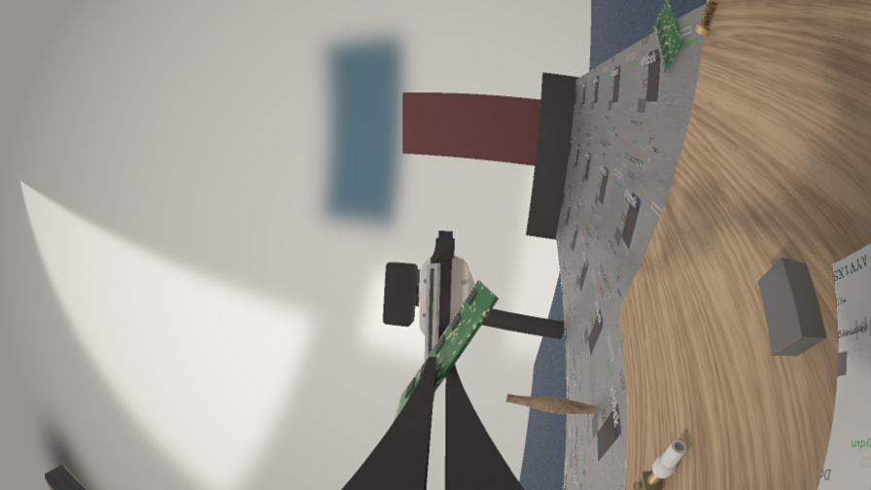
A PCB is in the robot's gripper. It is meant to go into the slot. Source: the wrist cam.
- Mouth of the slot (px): [430, 338]
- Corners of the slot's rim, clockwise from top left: [429, 270], [434, 270], [430, 399], [426, 399]
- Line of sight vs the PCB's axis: 17°
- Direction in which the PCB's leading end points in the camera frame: [0.03, 0.01, 1.00]
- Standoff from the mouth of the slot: 4 mm
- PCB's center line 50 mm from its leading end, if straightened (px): [430, 376]
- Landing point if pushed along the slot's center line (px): [440, 338]
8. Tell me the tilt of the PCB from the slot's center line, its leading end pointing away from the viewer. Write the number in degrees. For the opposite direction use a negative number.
1
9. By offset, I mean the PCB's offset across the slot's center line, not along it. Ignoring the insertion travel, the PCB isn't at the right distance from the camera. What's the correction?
Move it farther from the camera.
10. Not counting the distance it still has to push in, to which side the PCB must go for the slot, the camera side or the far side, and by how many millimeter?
To the far side, 2 mm.
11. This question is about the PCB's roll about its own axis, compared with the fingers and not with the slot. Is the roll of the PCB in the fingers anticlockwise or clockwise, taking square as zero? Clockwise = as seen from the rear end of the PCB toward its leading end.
Clockwise
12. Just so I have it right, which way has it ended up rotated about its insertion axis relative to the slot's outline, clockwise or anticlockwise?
Clockwise
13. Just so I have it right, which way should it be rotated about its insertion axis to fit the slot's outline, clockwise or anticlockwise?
Anticlockwise
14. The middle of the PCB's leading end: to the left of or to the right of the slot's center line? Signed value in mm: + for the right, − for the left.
5
